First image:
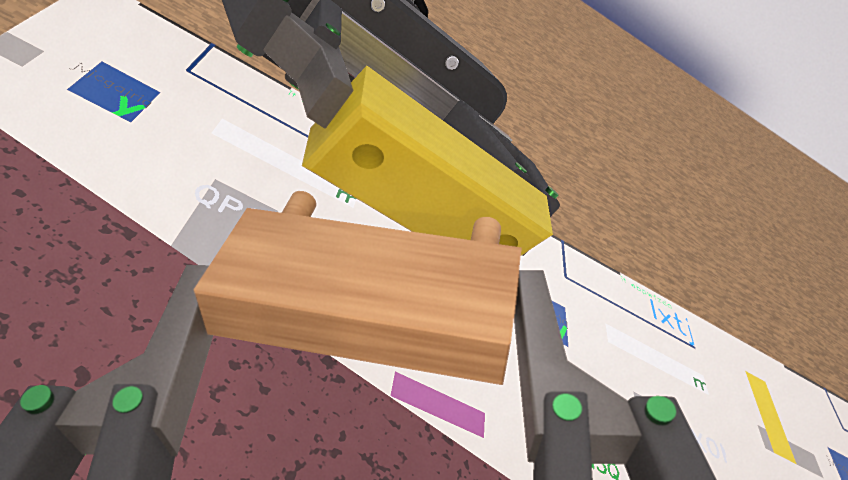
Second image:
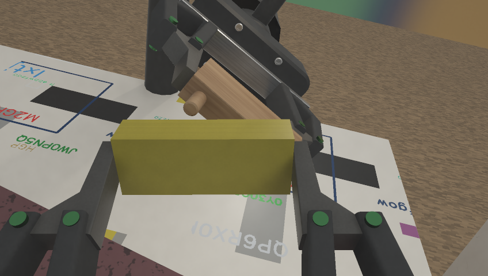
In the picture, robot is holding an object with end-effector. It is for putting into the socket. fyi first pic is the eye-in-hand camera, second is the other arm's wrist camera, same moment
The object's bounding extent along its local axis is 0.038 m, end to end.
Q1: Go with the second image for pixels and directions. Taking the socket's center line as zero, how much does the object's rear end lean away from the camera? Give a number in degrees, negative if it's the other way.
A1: 0
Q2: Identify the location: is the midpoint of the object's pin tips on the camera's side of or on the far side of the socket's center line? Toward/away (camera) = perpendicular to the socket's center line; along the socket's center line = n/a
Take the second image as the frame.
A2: Far side
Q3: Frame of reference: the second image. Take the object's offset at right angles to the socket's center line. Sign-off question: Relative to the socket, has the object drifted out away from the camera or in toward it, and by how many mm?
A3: Out away from the camera, 4.1 mm
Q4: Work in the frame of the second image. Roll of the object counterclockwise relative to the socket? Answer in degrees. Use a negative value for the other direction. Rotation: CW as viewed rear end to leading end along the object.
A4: 40
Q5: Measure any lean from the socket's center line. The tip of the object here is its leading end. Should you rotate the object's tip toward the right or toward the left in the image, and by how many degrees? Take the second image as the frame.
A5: Toward the right, 12°
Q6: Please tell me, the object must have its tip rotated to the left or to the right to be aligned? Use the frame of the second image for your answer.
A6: To the right.
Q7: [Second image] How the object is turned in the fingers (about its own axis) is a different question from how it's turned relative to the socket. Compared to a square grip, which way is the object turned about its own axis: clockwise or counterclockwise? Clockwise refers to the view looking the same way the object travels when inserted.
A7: Clockwise
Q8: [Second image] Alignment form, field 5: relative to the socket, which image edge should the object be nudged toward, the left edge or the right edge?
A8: Left edge
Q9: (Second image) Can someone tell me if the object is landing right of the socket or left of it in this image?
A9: It's landing right of it.
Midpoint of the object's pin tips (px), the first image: (394, 212)
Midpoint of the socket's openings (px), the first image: (440, 203)
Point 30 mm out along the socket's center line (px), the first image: (440, 304)
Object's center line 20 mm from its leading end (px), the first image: (372, 272)
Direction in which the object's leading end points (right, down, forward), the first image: [0.19, -0.64, 0.74]
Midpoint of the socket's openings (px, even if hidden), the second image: (206, 139)
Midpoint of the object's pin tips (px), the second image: (232, 144)
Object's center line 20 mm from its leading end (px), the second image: (242, 122)
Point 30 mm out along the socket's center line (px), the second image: (212, 106)
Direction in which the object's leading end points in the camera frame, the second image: [-0.20, 0.46, -0.86]
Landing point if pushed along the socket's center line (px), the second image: (231, 151)
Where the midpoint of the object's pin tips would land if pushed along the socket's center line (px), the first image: (395, 196)
